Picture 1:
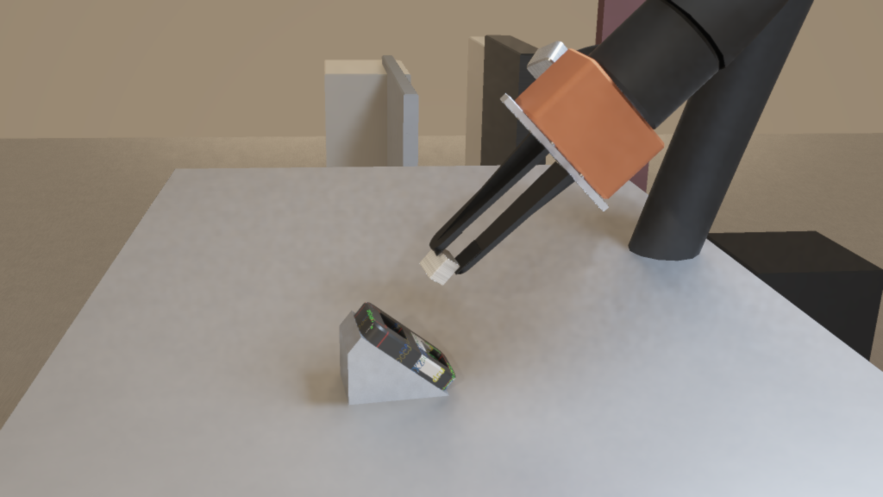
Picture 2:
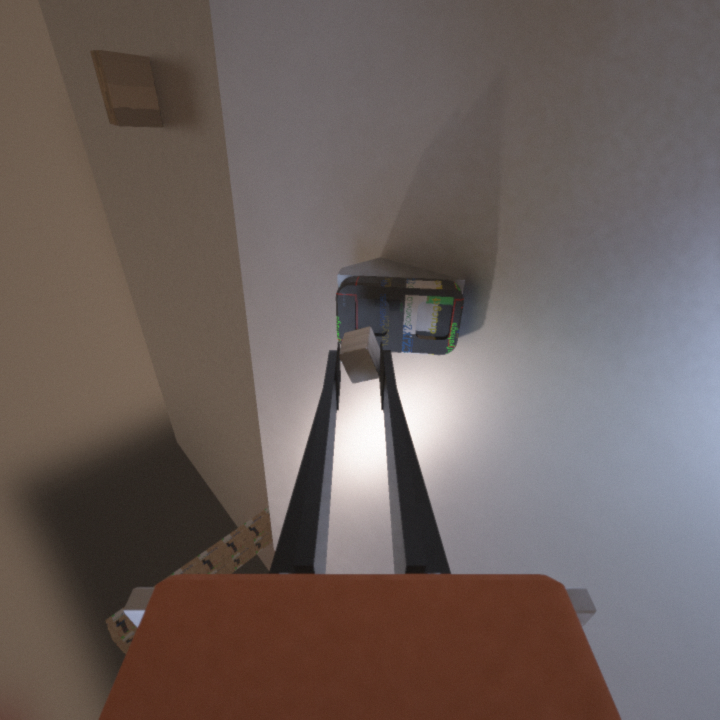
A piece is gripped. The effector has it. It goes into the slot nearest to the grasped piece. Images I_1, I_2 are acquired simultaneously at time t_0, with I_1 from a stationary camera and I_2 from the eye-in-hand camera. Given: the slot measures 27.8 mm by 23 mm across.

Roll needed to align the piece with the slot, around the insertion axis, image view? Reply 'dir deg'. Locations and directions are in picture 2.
cw 20

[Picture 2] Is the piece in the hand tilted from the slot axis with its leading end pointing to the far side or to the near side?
Near side

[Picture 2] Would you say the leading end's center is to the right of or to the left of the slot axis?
Left

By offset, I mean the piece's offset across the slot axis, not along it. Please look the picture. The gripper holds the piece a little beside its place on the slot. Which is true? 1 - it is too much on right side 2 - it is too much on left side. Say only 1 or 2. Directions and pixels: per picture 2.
2

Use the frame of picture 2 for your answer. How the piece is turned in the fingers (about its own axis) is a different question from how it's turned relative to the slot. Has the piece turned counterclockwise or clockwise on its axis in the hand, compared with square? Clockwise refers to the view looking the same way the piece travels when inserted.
Counterclockwise

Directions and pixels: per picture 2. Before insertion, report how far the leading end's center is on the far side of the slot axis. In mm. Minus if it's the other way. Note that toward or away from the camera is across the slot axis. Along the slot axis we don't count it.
-5

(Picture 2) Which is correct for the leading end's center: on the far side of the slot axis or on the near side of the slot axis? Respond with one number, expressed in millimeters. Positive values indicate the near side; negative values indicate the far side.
5
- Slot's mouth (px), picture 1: [393, 325]
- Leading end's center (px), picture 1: [431, 274]
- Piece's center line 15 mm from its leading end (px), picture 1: [443, 259]
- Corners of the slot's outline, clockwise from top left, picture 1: [378, 311], [401, 326], [408, 341], [384, 325]
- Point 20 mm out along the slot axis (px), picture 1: [409, 305]
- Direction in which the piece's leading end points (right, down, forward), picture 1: [-0.64, 0.74, 0.20]
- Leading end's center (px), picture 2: [363, 344]
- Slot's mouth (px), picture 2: [371, 318]
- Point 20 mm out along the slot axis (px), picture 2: [368, 331]
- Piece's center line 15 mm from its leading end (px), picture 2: [360, 360]
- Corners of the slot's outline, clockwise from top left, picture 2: [354, 298], [389, 299], [387, 337], [354, 335]
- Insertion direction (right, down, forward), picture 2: [0.12, -0.51, 0.85]
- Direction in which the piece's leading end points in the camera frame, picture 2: [0.12, -0.59, 0.80]
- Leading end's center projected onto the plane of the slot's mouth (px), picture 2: [371, 310]
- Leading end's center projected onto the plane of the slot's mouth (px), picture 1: [391, 322]
